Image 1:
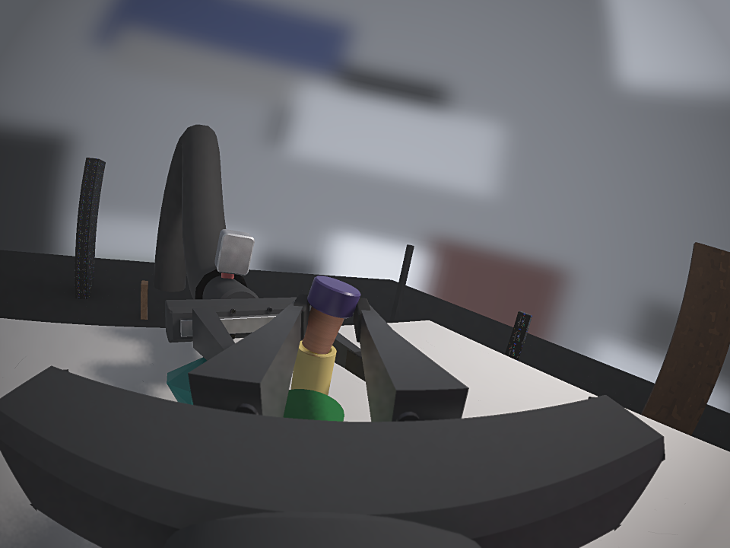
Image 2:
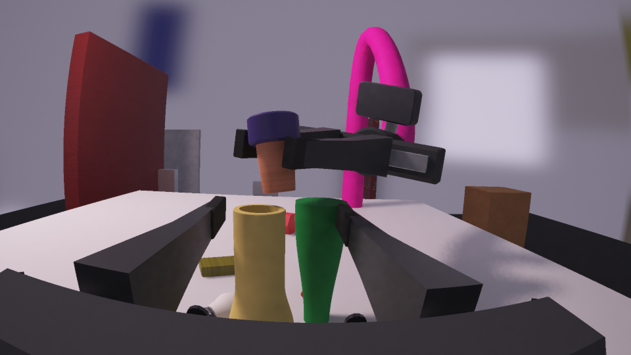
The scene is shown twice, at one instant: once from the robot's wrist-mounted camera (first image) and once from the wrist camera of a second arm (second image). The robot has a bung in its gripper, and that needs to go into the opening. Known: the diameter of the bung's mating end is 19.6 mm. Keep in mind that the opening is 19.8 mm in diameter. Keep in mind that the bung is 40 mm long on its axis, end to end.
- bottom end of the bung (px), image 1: (315, 346)
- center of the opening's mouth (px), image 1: (316, 347)
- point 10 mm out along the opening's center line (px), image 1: (319, 333)
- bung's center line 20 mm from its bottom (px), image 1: (326, 316)
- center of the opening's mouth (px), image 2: (259, 208)
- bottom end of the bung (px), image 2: (279, 191)
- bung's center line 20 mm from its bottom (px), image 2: (275, 153)
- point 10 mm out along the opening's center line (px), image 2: (259, 188)
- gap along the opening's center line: 7.0 mm
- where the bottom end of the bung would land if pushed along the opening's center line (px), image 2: (279, 204)
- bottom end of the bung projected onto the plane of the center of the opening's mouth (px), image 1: (313, 357)
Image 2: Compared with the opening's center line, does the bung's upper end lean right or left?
left
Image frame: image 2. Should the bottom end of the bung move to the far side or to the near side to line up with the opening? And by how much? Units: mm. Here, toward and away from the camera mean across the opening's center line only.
11.2 mm to the near side
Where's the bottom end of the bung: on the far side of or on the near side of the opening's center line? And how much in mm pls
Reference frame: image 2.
11.2 mm to the far side
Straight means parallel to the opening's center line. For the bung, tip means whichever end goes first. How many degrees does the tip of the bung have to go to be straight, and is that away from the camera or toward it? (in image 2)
6°, away from the camera
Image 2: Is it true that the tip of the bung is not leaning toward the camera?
No
